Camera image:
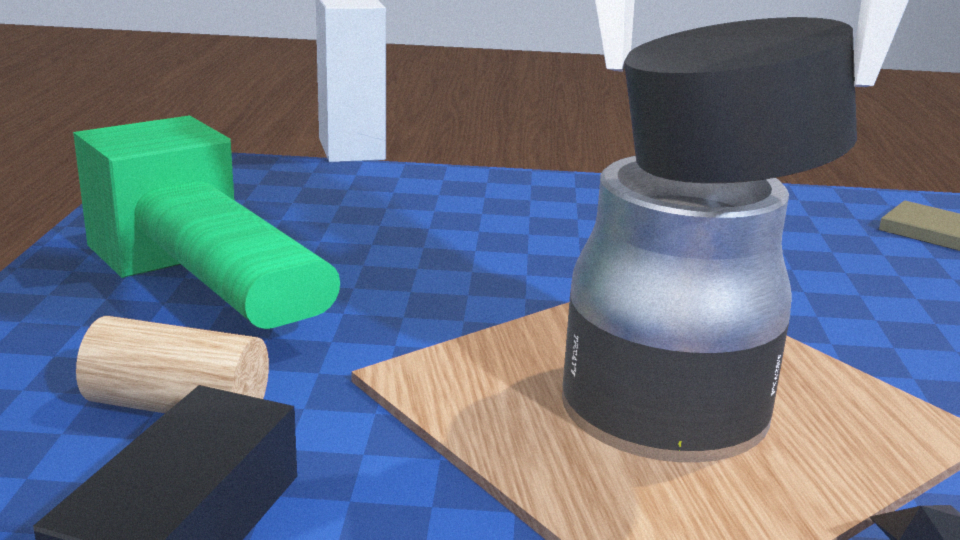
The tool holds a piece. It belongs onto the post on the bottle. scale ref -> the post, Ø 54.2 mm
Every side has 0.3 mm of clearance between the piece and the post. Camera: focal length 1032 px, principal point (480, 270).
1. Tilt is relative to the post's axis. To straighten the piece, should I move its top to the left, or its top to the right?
Top to the right
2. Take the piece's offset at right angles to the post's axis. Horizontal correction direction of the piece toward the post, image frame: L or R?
L
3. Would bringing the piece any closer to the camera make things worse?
Yes
